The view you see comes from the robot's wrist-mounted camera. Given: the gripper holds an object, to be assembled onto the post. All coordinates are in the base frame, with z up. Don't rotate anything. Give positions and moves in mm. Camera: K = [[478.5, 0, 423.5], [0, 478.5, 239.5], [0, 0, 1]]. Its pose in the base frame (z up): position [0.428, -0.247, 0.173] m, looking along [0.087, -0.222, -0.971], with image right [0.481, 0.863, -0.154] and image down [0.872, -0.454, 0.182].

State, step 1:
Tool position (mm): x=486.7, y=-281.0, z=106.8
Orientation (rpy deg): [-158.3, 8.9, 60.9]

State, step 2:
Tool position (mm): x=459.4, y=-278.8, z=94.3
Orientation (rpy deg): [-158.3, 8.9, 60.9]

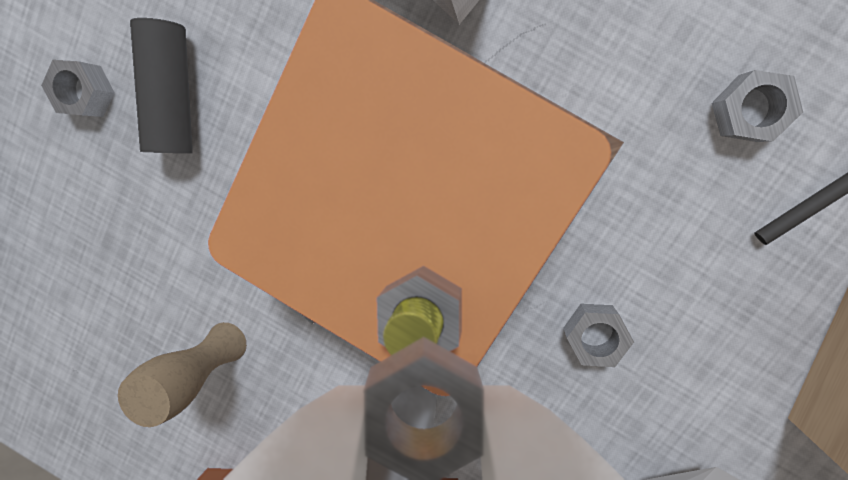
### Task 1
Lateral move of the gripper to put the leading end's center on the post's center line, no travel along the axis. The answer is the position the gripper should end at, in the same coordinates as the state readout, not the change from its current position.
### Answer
x=452.6, y=-281.2, z=94.3

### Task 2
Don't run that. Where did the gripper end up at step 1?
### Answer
x=486.7, y=-281.0, z=106.8

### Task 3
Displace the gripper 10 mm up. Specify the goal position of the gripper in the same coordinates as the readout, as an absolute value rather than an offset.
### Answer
x=459.4, y=-278.8, z=104.3
